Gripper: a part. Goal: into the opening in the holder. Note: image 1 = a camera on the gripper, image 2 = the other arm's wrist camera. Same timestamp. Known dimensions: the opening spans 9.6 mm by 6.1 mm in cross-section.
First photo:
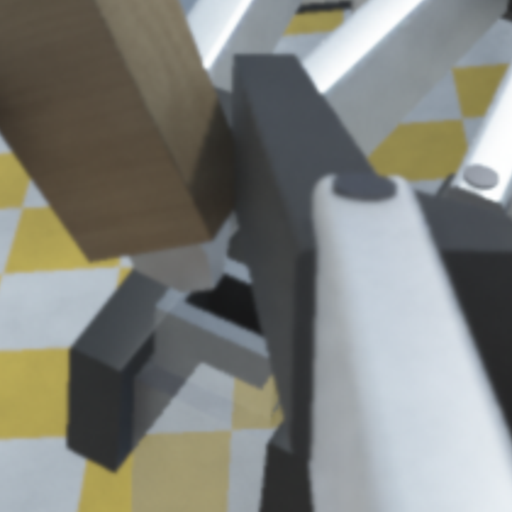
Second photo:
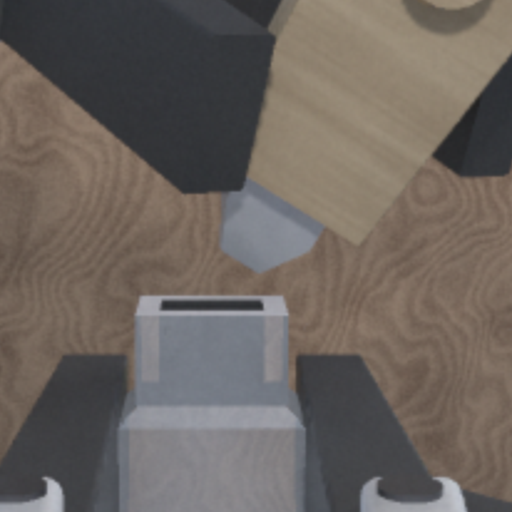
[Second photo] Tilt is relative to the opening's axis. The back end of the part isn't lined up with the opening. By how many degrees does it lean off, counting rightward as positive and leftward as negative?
+32°
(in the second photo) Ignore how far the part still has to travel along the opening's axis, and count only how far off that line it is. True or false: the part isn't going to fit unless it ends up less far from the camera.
True
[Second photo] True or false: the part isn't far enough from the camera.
False
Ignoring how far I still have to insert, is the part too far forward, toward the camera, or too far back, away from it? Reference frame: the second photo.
It's too far back.
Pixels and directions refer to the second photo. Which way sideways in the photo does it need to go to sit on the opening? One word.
left
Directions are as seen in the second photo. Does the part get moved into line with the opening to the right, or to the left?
left
